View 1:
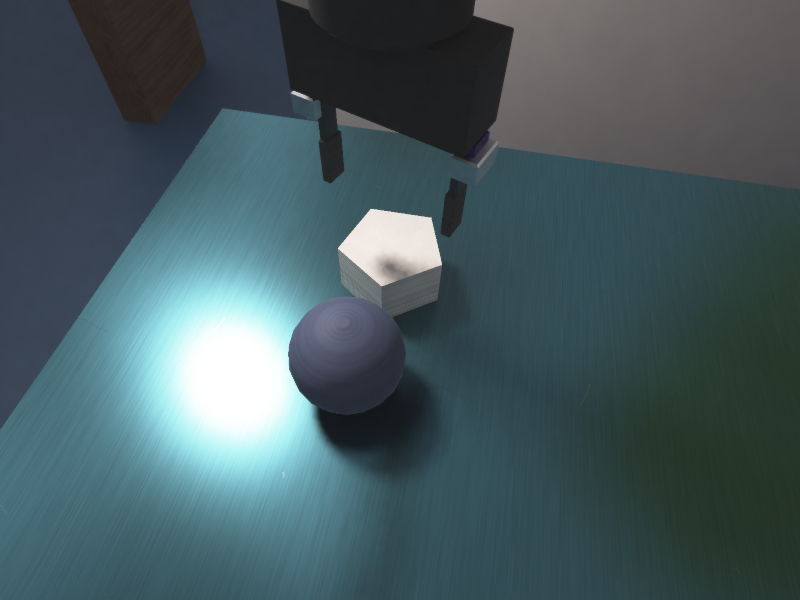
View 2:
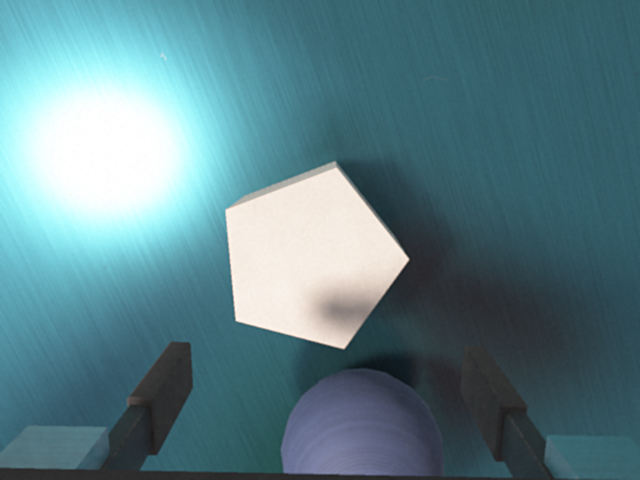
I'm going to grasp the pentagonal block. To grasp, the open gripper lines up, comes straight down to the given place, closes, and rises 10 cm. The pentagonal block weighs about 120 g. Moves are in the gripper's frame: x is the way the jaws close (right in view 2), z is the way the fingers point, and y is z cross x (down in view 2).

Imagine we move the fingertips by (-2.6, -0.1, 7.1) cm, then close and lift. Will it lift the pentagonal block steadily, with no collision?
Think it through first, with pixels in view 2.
Open fingertips: (177, 280) and (353, 283)
Their height above the table: 2.3 cm
Way in: a finger hits the pentagonal block at (367, 313).
Answer: No

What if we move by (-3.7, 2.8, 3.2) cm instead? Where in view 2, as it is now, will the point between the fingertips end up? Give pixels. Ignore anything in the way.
(222, 394)

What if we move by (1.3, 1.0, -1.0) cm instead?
(377, 424)

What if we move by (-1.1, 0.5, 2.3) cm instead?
(291, 347)

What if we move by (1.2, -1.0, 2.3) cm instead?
(365, 304)

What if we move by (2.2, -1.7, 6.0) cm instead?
(385, 254)

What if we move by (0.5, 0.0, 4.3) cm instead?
(340, 310)

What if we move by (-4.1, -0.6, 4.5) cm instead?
(215, 292)
